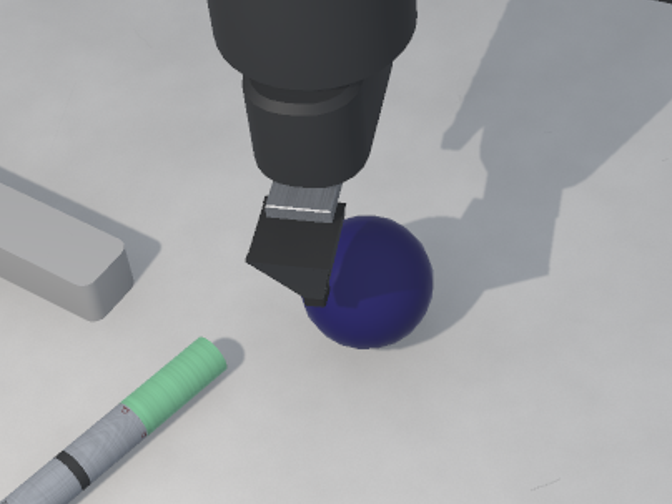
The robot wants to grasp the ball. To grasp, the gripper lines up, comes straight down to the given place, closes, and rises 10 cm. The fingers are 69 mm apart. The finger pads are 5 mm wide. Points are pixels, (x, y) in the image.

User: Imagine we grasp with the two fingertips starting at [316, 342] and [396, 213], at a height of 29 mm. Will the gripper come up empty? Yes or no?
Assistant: No
